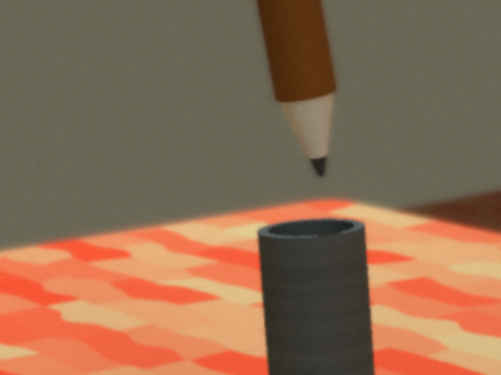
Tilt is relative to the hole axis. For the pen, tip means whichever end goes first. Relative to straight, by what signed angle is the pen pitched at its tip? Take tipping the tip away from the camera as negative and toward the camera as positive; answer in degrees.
-3°

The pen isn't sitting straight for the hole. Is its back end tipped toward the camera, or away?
Toward

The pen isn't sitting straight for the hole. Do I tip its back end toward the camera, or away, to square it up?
Away

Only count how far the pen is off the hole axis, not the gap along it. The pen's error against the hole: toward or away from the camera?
Away

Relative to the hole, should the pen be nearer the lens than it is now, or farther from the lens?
Nearer

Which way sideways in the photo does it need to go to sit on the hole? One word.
left

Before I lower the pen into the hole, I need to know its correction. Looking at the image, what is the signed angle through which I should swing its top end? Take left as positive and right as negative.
-6°
